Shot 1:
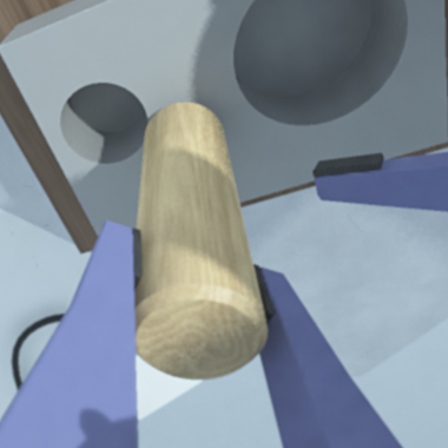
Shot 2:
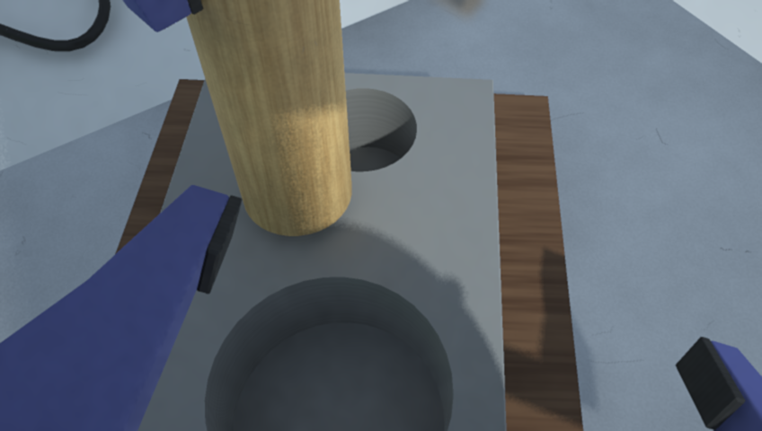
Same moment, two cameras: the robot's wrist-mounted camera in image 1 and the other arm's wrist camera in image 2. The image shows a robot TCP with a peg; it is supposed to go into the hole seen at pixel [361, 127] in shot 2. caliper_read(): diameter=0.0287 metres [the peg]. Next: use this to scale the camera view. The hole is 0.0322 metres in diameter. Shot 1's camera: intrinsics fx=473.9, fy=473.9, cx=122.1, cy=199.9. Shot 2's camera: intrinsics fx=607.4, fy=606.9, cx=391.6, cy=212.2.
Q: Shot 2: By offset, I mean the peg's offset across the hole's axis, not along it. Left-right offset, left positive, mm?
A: 20 mm
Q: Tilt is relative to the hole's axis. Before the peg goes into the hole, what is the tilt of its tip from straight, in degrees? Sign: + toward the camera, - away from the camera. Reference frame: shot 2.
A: +2°
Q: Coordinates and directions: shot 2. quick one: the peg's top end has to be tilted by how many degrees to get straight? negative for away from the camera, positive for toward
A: +2°
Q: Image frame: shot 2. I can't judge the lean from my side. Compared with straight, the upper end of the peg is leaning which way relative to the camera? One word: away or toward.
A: away
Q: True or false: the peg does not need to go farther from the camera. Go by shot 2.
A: False
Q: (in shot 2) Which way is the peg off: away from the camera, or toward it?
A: toward
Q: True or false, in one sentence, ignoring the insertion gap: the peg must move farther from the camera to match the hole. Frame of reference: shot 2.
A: True, it must move farther from the camera.
